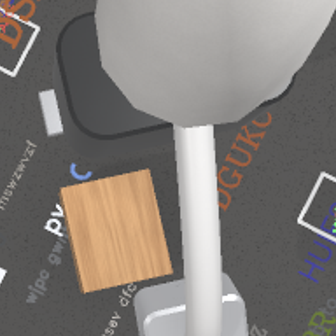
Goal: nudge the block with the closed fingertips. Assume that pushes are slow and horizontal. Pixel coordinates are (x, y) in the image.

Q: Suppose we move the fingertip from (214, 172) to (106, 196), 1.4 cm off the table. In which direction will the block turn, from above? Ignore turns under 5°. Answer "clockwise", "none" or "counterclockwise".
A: counterclockwise
